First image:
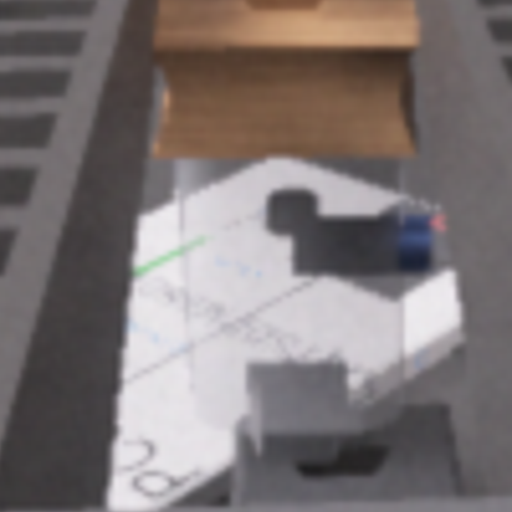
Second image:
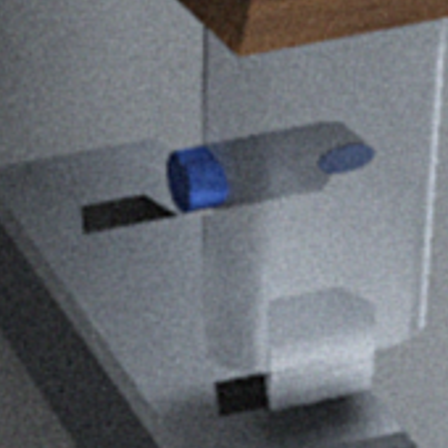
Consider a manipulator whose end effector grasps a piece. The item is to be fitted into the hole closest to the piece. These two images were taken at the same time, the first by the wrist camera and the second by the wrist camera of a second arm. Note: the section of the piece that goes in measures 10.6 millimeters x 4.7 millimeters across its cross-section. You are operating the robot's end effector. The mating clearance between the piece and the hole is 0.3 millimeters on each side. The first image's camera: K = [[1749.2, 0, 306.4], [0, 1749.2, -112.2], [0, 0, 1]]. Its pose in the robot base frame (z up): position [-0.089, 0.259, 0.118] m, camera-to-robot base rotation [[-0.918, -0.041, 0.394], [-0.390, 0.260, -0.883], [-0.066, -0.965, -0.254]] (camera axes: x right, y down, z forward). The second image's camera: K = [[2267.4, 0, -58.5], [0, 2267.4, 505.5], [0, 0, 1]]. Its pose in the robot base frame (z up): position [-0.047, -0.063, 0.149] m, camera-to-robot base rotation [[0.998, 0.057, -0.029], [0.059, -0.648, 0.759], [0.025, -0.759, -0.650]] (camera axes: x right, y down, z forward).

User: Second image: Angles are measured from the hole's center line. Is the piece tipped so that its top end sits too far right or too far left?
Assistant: left
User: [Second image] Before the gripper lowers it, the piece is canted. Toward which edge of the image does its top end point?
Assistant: Left
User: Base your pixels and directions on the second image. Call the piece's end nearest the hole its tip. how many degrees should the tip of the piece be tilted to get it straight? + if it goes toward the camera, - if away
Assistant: -5°
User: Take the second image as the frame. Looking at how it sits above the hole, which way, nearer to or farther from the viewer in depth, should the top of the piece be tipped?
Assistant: Toward the viewer
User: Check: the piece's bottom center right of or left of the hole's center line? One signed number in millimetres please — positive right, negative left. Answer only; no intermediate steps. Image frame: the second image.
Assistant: 4.7
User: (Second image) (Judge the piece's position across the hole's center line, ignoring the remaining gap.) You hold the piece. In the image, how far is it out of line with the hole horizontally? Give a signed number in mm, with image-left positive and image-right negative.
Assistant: -4.7 mm
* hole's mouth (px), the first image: [340, 462]
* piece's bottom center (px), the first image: [298, 448]
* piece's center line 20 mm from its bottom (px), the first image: [293, 287]
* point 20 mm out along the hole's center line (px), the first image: [327, 286]
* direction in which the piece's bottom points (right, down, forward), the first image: [0.02, 0.93, 0.37]
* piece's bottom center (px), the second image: [310, 389]
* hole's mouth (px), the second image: [260, 390]
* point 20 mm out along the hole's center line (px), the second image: [286, 216]
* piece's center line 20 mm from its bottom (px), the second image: [317, 204]
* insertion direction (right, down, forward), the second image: [-0.02, 0.76, 0.65]
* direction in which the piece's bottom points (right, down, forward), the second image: [0.06, 0.82, 0.57]
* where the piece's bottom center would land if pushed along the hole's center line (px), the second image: [309, 393]
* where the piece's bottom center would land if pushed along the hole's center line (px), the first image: [298, 453]
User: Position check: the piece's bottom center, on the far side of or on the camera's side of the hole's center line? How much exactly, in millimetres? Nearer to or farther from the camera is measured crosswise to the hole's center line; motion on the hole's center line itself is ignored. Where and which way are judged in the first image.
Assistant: 2.2 mm to the far side
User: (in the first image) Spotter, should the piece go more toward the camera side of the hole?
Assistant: Yes
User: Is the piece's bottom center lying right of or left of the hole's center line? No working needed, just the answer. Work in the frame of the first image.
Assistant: left
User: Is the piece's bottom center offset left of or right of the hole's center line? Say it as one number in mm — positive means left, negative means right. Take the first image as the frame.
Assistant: 4.2
